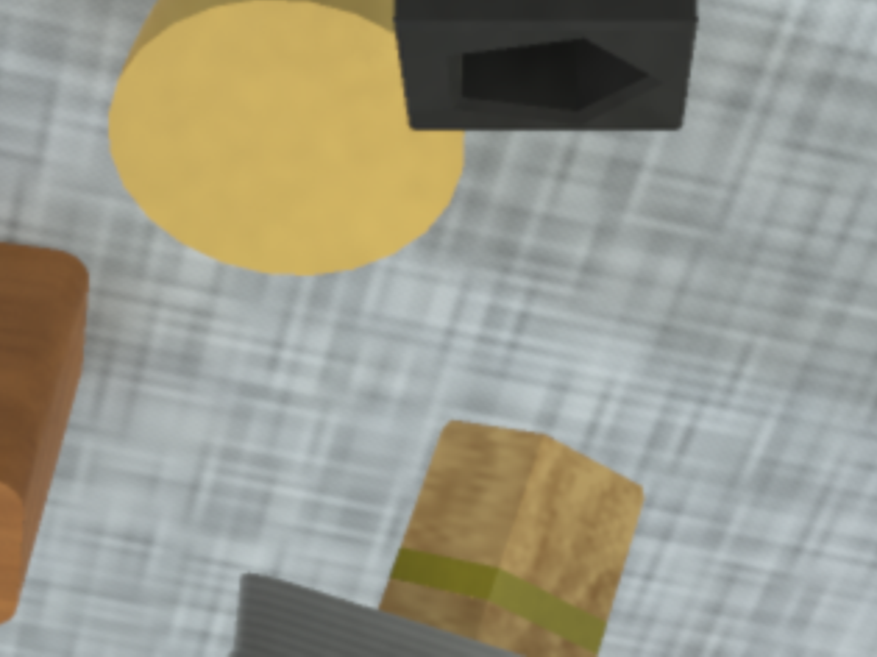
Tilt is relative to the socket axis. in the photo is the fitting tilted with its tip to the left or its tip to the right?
right

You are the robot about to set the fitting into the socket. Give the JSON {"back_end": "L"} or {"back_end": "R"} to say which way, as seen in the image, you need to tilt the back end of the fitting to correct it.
{"back_end": "R"}

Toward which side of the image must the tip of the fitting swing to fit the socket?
Left
